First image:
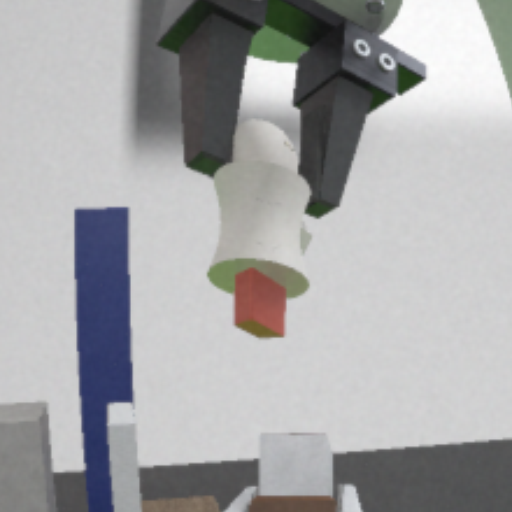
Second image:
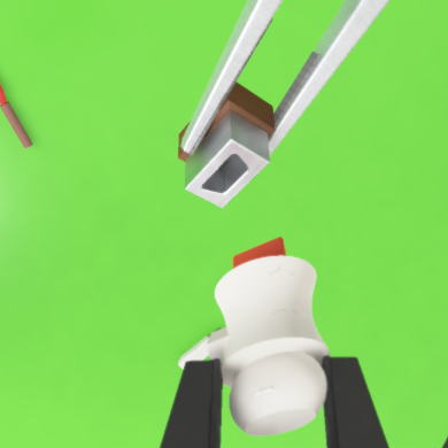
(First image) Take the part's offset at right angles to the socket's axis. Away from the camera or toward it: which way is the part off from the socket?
toward

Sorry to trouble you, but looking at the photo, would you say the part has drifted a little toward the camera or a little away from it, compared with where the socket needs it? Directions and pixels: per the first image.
toward

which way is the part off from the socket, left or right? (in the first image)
left

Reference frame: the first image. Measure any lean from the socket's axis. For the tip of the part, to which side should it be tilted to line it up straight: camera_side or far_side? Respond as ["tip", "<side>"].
["tip", "camera_side"]

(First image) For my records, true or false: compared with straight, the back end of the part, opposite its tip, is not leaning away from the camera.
True

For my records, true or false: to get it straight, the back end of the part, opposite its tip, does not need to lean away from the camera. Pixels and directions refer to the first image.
False
